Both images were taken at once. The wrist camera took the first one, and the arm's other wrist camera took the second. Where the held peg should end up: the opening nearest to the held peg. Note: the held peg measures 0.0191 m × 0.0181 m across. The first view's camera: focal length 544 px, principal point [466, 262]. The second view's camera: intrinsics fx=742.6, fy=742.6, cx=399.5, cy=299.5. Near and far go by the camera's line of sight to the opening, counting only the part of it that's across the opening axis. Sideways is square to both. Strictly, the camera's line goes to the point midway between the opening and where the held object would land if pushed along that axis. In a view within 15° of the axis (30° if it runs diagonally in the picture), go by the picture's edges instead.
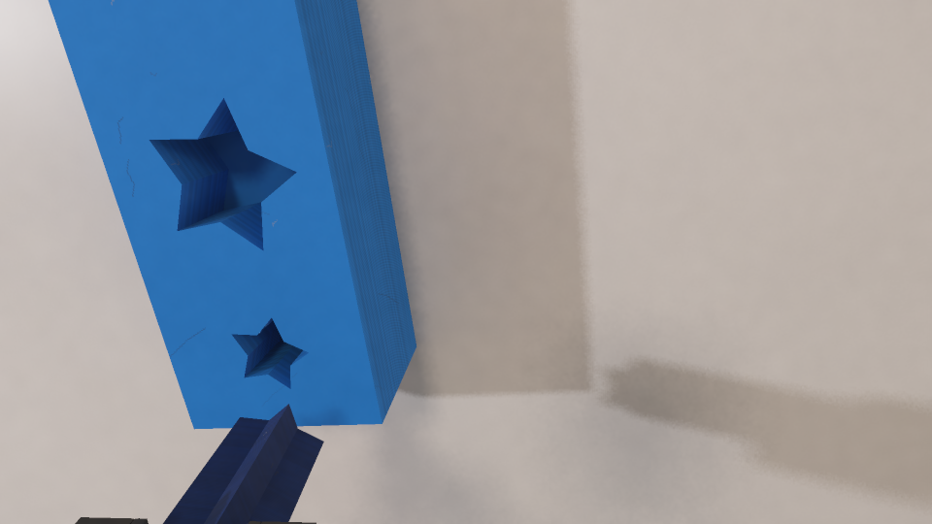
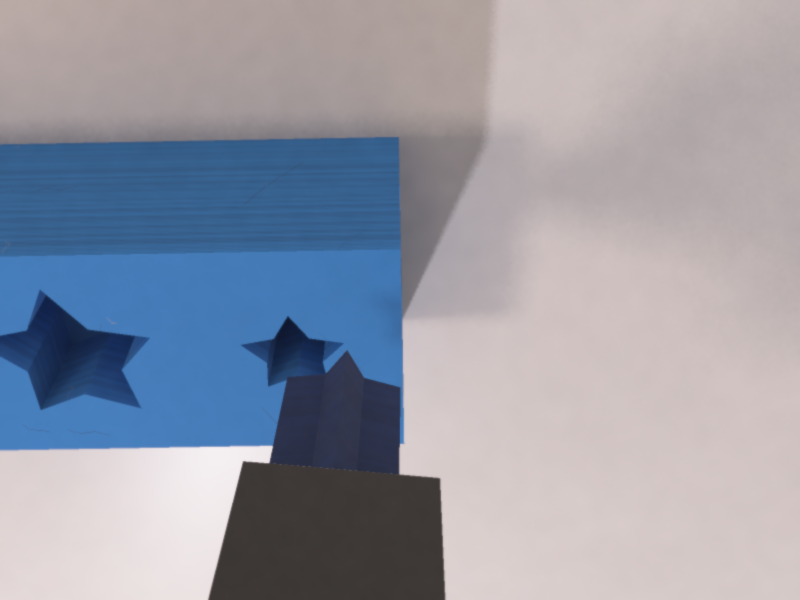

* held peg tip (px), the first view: [279, 440]
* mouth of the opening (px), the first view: [269, 354]
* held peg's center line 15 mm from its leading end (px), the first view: [252, 488]
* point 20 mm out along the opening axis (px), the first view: [226, 400]
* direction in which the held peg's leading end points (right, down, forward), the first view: [0.03, -0.31, 0.95]
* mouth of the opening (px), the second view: [294, 356]
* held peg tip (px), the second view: [343, 395]
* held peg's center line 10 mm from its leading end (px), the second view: [338, 437]
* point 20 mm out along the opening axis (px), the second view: [282, 435]
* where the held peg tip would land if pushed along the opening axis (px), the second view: [348, 320]
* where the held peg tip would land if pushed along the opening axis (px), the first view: [313, 392]

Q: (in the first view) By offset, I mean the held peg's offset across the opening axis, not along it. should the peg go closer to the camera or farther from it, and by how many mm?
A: closer to the camera, 1 mm

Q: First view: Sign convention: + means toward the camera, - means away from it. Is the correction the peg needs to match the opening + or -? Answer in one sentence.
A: The correction is +.

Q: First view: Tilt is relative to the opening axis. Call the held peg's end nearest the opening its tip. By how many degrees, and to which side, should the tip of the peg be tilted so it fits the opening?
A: 4° to the right

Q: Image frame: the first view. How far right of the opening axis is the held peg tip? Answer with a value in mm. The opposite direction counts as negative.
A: 15

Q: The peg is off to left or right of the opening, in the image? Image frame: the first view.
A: Right

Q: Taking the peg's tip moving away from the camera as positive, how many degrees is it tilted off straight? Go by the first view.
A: 5°

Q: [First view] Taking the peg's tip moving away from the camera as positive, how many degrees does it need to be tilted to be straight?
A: -5°

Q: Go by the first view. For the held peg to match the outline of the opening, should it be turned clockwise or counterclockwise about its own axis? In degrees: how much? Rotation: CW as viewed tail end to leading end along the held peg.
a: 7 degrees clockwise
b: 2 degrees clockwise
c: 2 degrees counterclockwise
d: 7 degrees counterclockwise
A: d

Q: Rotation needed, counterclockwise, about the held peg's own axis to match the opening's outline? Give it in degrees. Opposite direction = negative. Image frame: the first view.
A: 7
